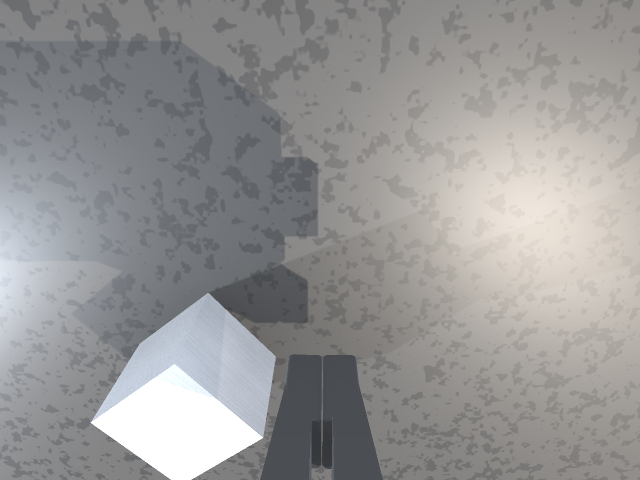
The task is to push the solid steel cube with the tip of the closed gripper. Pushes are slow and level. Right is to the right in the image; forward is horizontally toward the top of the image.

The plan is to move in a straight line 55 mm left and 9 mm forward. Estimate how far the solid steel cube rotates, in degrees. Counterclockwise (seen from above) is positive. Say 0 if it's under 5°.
38

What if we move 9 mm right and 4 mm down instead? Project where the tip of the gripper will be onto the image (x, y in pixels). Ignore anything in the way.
(352, 369)

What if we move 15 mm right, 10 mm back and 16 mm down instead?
(367, 365)

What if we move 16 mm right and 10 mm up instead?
(380, 404)
